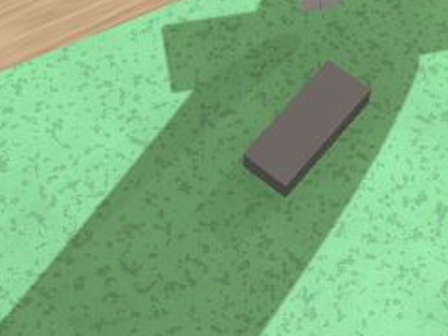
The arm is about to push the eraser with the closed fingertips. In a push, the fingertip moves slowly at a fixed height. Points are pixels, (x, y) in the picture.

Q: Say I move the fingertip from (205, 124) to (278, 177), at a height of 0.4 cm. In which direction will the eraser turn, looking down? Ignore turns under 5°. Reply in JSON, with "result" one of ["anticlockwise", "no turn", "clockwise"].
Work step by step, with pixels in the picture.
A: In the picture, it goes mostly right.
The center of mass is at (307, 127).
The push's line passes below the center of mass.
Pushing right, below the center of mass, turns it counterclockwise.
Answer: {"result": "anticlockwise"}
